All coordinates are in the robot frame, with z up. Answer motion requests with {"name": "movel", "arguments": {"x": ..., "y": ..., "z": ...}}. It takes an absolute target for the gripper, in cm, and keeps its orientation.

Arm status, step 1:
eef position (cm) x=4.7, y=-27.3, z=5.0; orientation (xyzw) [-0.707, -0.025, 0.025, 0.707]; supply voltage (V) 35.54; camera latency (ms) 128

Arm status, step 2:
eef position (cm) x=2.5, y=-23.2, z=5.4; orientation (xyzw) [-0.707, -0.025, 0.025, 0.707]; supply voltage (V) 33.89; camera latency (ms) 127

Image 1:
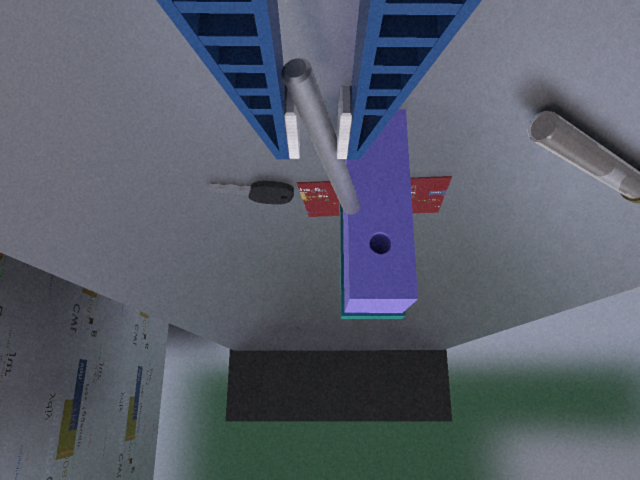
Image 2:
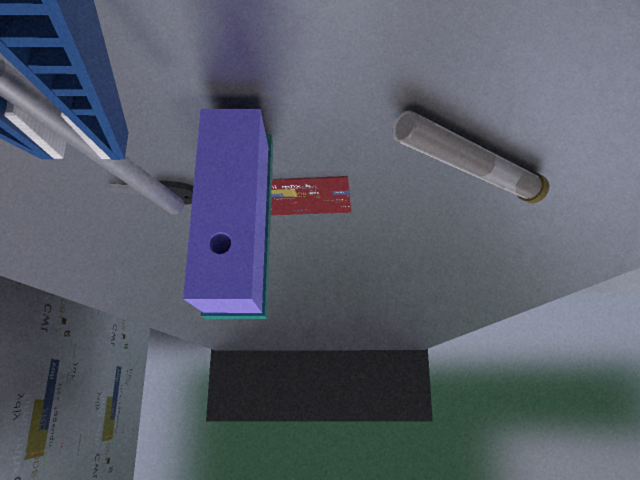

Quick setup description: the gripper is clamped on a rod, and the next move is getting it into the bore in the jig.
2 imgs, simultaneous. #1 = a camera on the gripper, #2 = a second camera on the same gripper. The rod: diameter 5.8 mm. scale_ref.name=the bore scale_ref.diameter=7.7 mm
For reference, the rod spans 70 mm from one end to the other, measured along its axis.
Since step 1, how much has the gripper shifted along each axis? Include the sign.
x=-2.2, y=4.1, z=0.4

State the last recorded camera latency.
127 ms

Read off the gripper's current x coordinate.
2.5 cm

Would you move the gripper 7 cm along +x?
{"name": "movel", "arguments": {"x": 9.5, "y": -23.2, "z": 5.4}}
